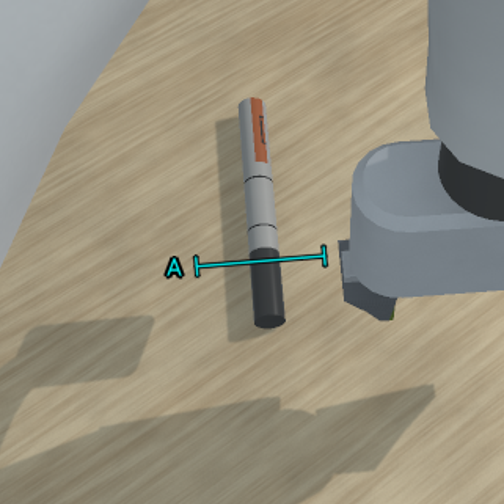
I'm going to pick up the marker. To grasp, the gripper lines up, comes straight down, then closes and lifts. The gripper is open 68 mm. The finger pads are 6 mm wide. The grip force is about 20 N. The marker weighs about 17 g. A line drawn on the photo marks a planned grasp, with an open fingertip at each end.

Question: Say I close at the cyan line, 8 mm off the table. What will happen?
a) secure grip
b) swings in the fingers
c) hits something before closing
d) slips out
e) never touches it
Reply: a
